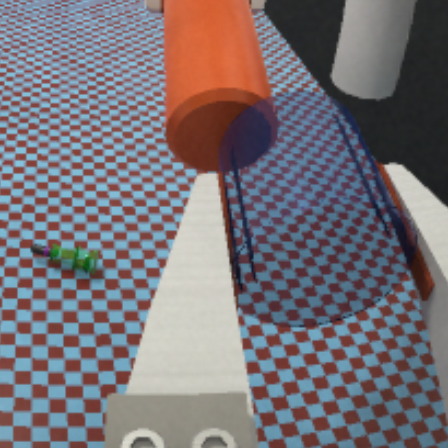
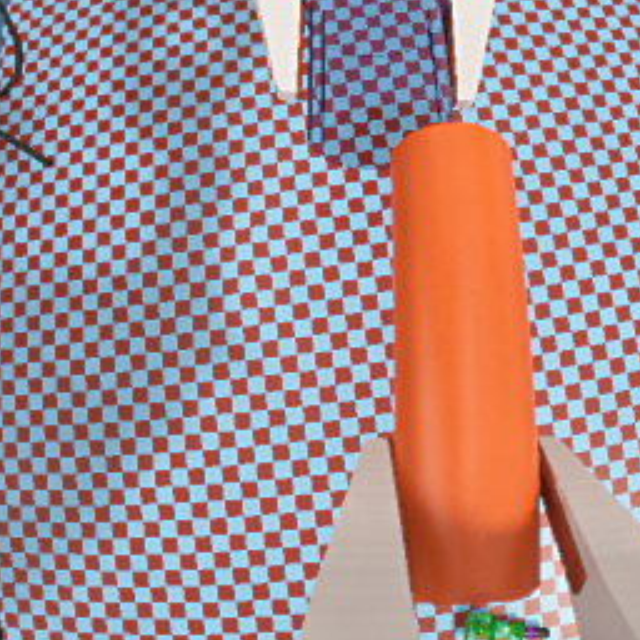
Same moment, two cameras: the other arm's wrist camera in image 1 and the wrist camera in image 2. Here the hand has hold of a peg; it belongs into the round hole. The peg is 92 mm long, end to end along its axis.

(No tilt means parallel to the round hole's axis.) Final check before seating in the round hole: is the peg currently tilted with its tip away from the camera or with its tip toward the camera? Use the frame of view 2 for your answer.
It is tilted with its tip 4° away from the camera.
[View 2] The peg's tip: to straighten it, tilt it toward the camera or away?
Toward, by 4°.
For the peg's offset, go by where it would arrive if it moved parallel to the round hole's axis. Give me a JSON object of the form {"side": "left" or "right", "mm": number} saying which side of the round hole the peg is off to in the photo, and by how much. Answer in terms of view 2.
{"side": "right", "mm": 14.8}
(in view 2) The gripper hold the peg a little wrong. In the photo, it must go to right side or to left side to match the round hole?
Left side
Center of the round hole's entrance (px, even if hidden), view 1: (288, 149)
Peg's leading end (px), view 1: (223, 138)
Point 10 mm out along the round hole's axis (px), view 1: (280, 123)
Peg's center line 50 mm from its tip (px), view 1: (208, 23)
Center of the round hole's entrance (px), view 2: (381, 137)
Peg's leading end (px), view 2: (449, 149)
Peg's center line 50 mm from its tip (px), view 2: (463, 376)
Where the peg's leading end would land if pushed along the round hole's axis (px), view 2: (448, 136)
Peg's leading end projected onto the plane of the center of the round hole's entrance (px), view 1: (224, 147)
